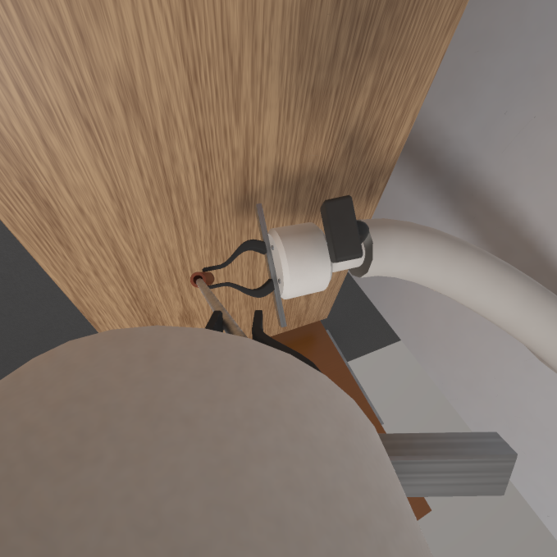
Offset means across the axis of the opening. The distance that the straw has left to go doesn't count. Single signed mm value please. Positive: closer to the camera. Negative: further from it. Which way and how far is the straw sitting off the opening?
3
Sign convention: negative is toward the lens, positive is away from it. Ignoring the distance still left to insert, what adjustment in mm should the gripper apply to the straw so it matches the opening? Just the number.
3
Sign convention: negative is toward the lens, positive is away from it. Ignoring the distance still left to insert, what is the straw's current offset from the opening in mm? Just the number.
-3
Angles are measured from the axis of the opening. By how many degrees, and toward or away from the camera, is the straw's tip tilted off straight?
21.1 degrees, away from the camera.
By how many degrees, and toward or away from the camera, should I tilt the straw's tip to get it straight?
21.1 degrees, toward the camera.
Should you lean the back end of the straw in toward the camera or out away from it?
away
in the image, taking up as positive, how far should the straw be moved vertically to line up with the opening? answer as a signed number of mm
+2 mm
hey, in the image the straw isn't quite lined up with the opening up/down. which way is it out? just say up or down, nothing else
down
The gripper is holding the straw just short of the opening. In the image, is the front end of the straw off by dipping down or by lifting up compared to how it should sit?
up
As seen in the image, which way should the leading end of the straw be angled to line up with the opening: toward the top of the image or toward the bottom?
bottom
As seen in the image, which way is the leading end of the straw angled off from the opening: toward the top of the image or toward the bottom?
top
